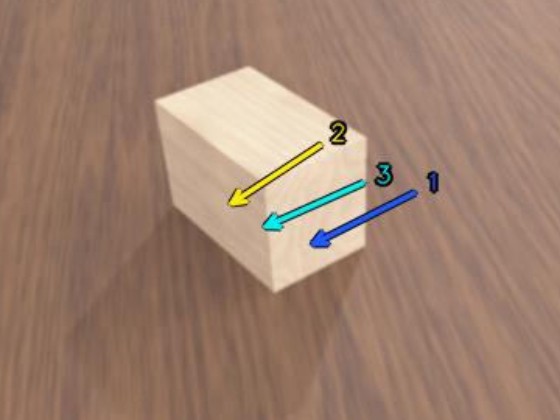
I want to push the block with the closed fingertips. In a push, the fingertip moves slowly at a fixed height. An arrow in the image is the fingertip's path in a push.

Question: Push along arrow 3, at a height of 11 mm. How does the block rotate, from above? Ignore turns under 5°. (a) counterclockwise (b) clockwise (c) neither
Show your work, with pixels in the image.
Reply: The push goes from [362, 183] to [266, 226].
In the image, it goes mostly left.
The center of mass is at [260, 174]. Projected to the push's height, it's at [263, 206].
The push's line passes below the center of mass.
Pushing left, below the center of mass, turns it clockwise.
Answer: b
